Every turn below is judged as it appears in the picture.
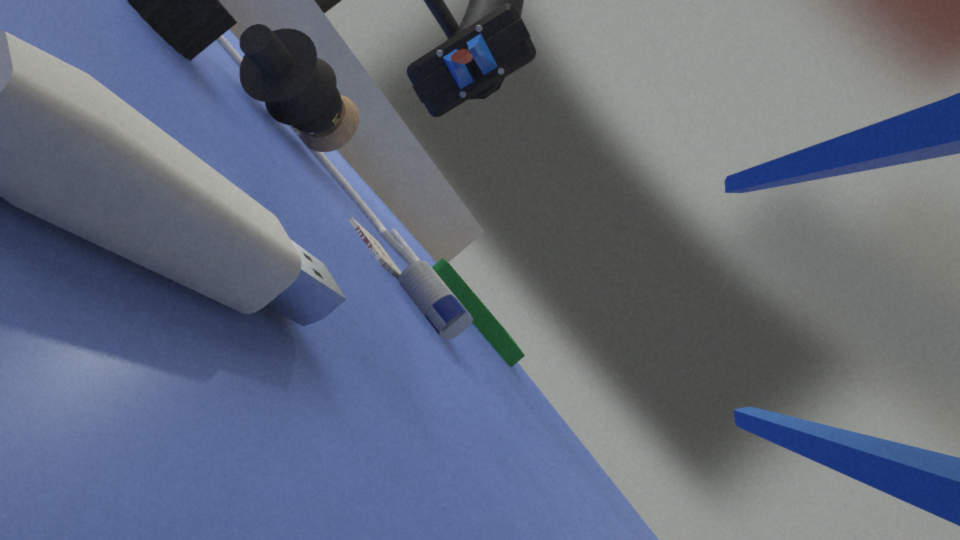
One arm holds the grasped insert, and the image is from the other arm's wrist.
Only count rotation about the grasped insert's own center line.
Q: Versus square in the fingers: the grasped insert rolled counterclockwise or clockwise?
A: Clockwise
